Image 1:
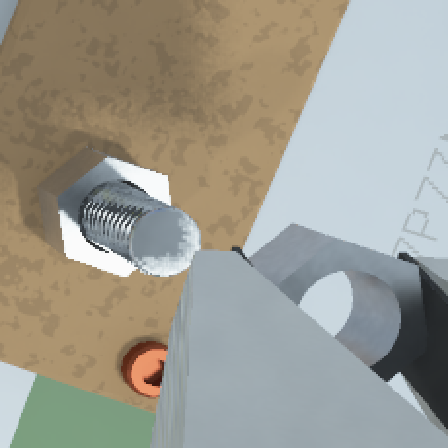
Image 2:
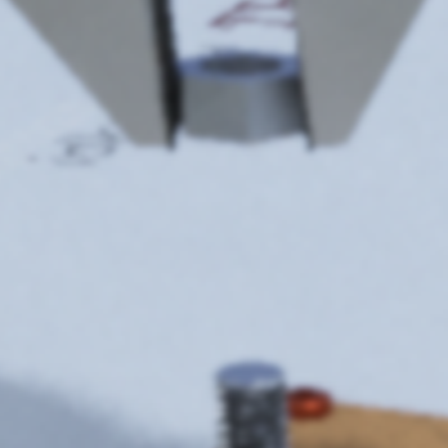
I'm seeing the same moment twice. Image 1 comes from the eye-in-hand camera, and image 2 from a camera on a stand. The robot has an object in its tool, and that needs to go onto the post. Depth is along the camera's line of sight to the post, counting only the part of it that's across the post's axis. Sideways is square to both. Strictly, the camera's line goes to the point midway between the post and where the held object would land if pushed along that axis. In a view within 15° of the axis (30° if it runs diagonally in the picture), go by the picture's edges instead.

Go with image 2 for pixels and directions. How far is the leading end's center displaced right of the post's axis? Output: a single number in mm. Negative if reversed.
0.2

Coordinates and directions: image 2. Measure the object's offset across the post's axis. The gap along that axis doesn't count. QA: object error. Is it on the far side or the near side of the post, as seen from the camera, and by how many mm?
Far side, 1.2 mm
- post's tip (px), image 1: [165, 243]
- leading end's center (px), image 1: [302, 301]
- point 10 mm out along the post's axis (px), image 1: [211, 266]
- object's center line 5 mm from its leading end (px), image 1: [335, 315]
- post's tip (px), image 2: [249, 372]
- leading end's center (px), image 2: [242, 128]
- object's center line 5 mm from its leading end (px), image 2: [241, 81]
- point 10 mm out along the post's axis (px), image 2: [246, 282]
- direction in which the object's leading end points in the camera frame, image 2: [0.03, 0.98, 0.18]
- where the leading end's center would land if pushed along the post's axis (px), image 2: [251, 368]
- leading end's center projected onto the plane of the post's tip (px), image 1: [167, 232]

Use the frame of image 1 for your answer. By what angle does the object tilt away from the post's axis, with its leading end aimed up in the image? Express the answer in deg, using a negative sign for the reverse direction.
-2.1
